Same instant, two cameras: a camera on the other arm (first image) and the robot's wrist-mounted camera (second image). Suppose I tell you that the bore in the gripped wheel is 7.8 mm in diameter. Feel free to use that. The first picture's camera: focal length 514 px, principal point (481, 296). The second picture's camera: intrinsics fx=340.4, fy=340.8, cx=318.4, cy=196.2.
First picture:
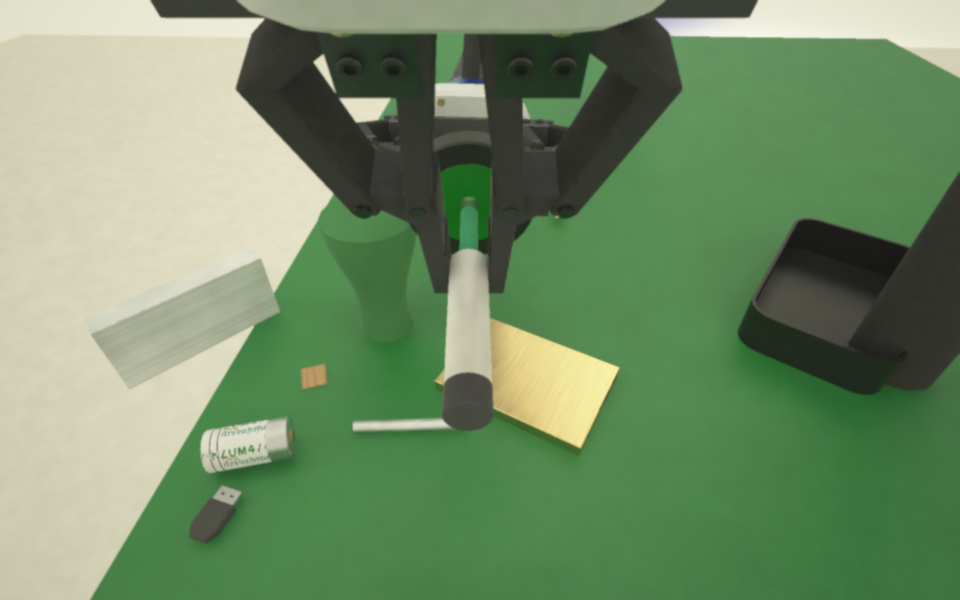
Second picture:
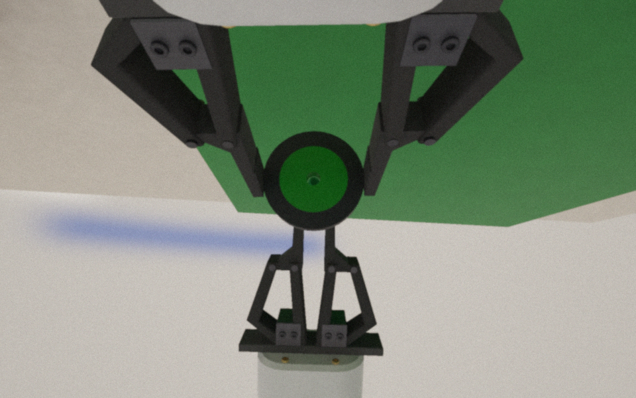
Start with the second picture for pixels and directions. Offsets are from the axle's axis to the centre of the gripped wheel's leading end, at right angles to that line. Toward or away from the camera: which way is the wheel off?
Toward the camera

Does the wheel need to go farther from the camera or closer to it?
Farther from the camera, by 1 mm.

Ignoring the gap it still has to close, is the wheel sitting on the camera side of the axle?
Yes
